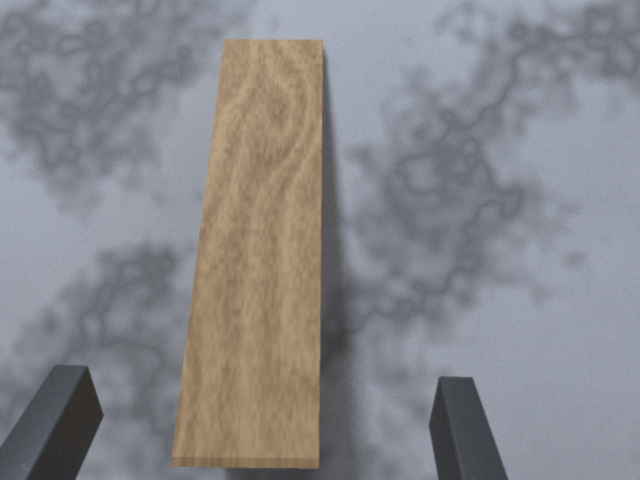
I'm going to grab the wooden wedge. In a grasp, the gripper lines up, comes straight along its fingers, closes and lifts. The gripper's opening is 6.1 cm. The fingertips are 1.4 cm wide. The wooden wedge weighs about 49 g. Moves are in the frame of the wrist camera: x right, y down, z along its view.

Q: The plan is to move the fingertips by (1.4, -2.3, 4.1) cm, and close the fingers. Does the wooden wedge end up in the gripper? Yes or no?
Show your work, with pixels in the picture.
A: Open fingertips: (216, 257) and (451, 264)
Their height above the table: 2.1 cm
Way in: a finger hits the wooden wedge at (198, 342).
Answer: No

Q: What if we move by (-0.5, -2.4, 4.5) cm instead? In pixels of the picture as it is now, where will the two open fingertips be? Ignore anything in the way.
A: (151, 252) and (379, 259)

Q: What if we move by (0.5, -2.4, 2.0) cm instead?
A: (157, 257) and (436, 264)

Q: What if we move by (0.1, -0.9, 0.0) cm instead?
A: (99, 343) and (436, 353)
